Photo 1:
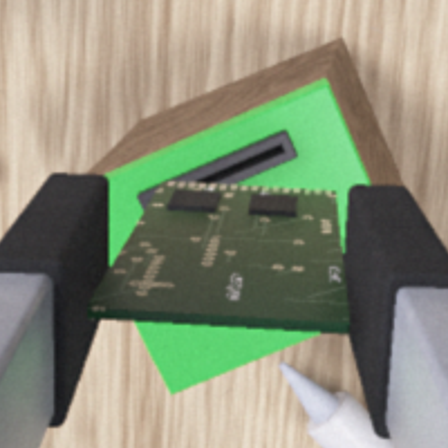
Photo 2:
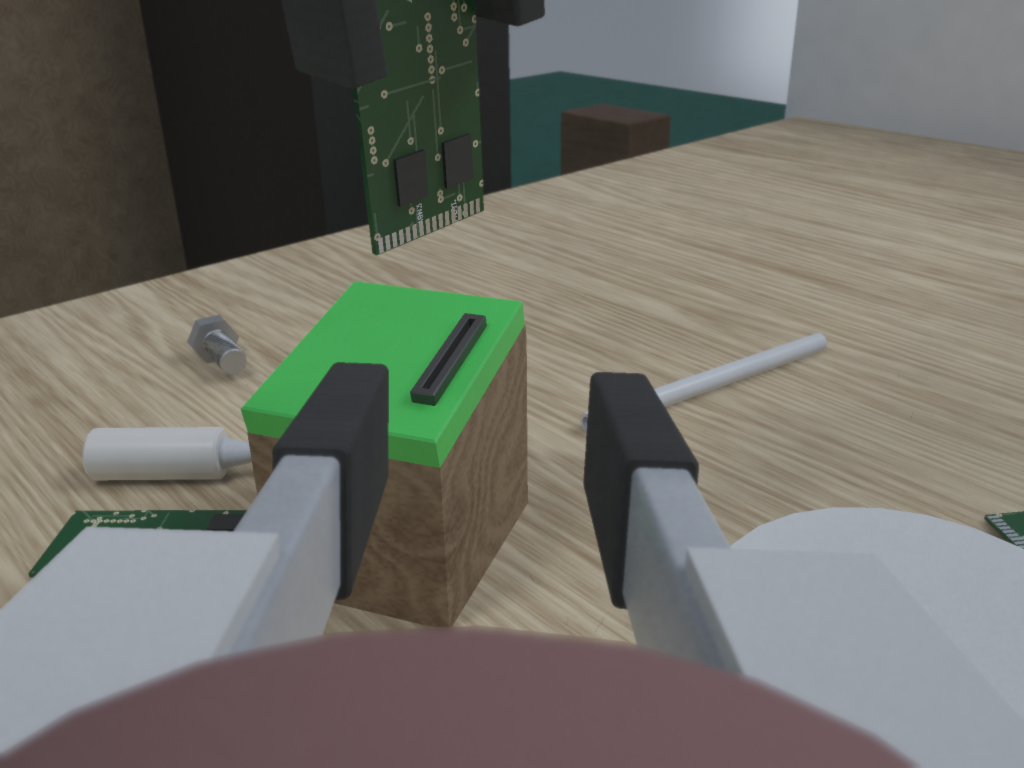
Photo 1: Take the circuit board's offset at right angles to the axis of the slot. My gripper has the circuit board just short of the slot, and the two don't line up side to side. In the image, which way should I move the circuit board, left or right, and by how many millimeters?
Left, 7.1 mm
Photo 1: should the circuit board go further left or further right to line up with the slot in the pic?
further left
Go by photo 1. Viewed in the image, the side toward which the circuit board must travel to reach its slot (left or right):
Left
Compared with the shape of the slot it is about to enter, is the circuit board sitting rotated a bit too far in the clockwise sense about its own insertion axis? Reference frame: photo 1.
Yes
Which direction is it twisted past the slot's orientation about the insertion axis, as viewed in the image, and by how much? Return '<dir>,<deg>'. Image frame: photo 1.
clockwise,26
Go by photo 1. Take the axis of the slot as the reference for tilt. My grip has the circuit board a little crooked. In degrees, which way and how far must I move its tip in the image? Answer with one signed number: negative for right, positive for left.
4°
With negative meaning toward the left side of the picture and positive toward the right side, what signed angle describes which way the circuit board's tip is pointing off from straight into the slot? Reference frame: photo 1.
+4°
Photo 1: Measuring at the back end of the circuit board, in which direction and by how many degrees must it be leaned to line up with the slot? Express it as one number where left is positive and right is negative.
-4°
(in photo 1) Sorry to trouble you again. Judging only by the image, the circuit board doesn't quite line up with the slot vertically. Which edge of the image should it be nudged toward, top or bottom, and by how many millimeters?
Bottom, 8.0 mm
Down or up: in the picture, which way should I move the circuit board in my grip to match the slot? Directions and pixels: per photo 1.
down
